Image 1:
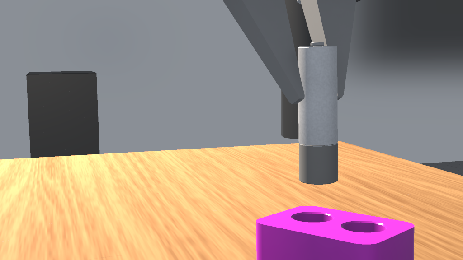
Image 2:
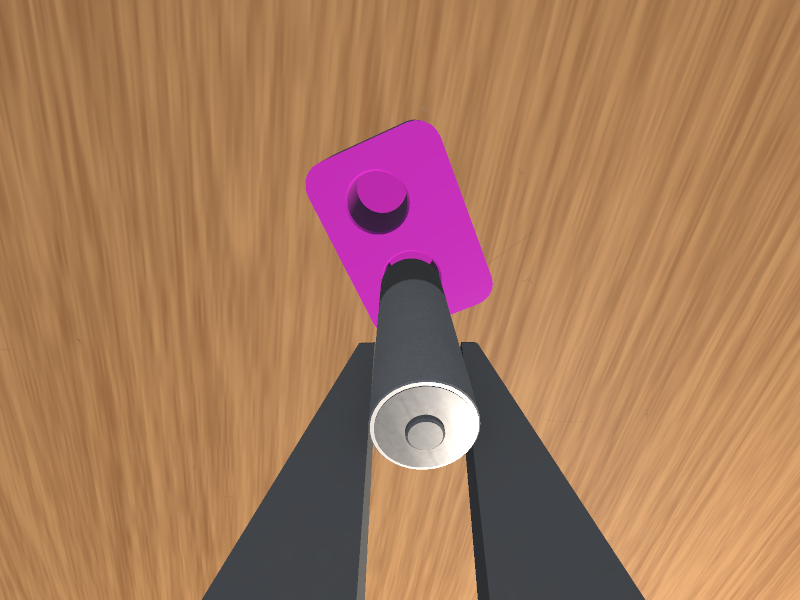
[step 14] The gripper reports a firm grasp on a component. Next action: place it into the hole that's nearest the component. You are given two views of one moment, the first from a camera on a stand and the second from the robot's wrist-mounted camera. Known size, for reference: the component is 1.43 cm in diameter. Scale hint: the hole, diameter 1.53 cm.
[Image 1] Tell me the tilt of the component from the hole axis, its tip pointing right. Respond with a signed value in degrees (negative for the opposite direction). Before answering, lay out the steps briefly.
Tip at [318, 180]
50 mm back along its center line: [317, 46]
If it were straight, that would be at [318, 45]
The difference has a component of 1.0 px left
At about 2.78 px/mm, that's 1.0 / 2.78 = 0.4 mm
Its back end leans asin(0.4 / 50) = 0° that way
Final answer: 0

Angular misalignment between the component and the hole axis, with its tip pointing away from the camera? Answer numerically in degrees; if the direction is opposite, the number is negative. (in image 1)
1

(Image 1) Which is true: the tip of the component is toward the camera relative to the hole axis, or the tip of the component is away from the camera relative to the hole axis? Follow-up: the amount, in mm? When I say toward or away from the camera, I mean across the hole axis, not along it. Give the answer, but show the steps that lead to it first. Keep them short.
Image 1: tip at [318, 180], hole at [312, 216]
Image 2: tip at [411, 286], hole at [411, 278]
Let g be the gap along the axis, d the offset away from image 1's camera, and s the offset to the right in image 1
s ≈ 2.2 mm
In image 1 it looks 13.4 mm out along the axis: 0.97 g + 0.25 d = 13.4
In image 2 it looks 1.9 mm out along the axis: 0.35 g + 0.76 d - 0.54 s = 1.9
Solving: g = 14.5 mm, d = -2.6 mm
Final answer: 2.6 mm toward
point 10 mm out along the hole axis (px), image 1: [312, 191]
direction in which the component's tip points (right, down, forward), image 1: [0.03, 0.99, 0.13]
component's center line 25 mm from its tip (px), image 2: [415, 336]
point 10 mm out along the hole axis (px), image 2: [412, 293]
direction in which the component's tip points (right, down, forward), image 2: [-0.04, -0.40, 0.92]
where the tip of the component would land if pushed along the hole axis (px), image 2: [410, 266]
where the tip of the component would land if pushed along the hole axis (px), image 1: [318, 218]

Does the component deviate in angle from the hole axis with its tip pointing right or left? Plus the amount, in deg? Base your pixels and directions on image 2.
1° left

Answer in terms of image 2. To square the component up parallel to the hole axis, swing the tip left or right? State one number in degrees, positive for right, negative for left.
1
